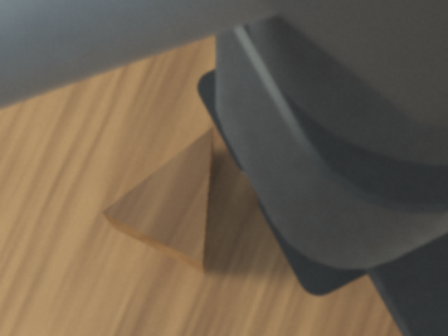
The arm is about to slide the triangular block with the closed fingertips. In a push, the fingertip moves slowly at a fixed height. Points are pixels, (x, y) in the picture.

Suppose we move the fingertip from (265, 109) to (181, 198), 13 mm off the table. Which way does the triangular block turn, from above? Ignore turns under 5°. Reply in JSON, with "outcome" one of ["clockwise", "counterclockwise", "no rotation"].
{"outcome": "counterclockwise"}
